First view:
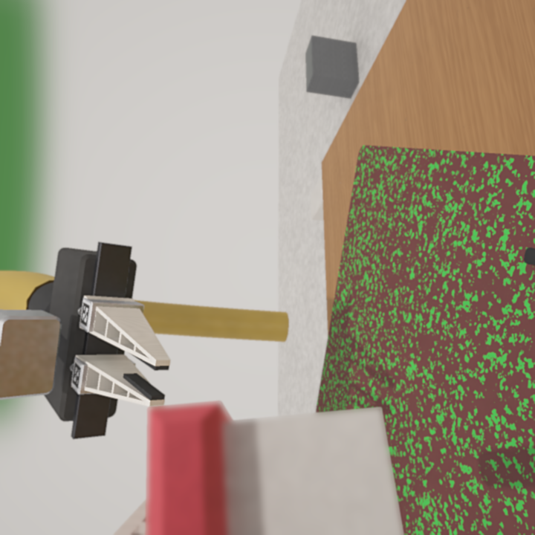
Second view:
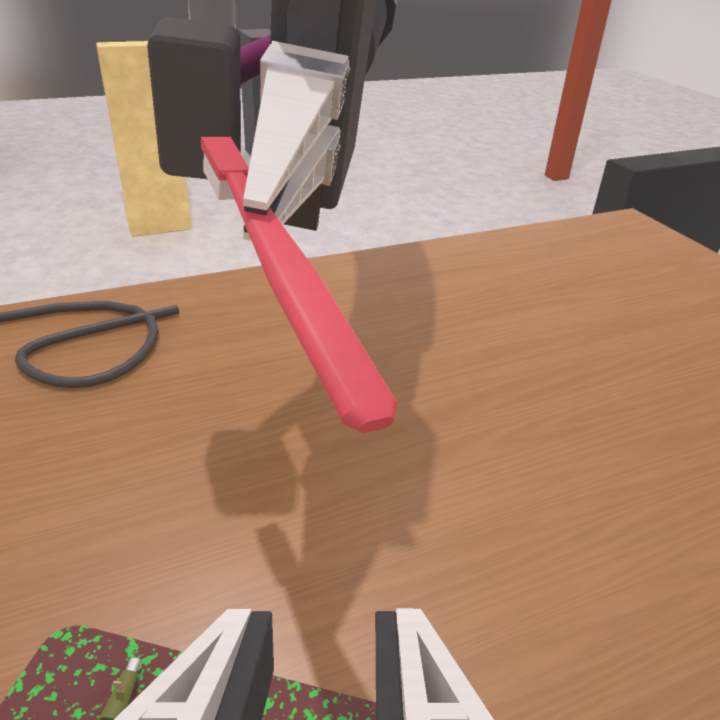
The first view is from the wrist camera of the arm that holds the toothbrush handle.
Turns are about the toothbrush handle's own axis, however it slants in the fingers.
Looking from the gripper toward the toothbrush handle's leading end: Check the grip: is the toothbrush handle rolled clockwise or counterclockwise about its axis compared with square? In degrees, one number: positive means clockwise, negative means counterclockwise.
-5
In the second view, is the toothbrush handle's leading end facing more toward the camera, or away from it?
toward
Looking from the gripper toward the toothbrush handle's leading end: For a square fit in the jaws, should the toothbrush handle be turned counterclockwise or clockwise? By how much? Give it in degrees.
5° clockwise
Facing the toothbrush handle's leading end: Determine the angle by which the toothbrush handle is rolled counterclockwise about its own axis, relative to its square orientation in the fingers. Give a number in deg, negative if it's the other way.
-5
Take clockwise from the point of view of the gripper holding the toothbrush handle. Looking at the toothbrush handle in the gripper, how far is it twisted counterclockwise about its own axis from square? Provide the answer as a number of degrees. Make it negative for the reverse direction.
5
